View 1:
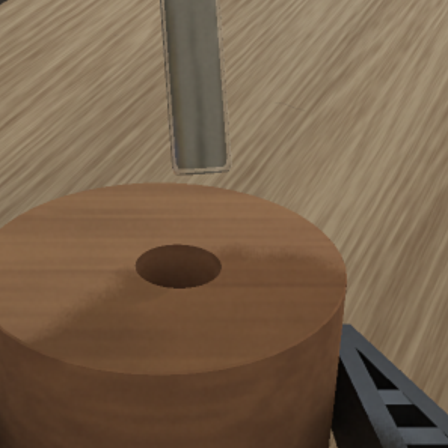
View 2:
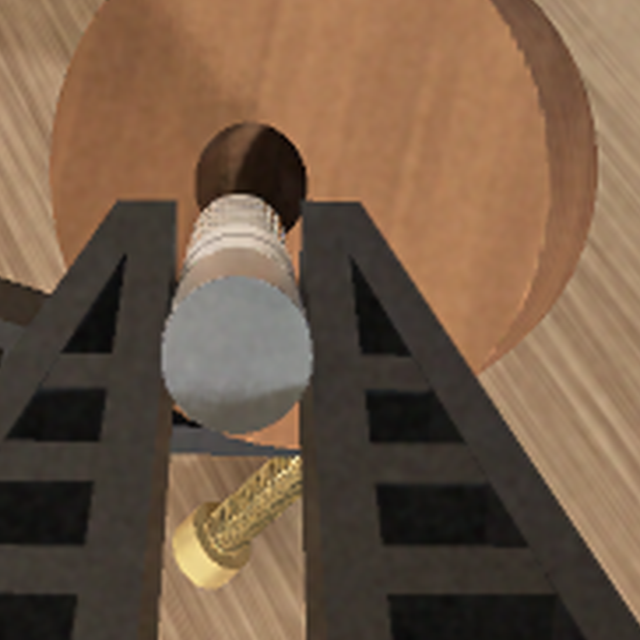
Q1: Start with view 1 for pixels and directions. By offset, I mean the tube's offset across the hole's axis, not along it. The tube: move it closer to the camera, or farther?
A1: Closer
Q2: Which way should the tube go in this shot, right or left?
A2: It should go left.
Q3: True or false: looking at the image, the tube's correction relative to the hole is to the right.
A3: False
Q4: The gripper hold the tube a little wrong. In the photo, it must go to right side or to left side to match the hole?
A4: Left side
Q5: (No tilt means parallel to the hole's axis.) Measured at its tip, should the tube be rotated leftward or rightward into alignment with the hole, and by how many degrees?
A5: Leftward, 5°
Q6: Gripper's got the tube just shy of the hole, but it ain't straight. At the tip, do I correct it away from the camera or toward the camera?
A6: Away
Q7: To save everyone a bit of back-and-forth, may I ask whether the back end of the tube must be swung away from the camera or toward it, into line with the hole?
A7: Toward
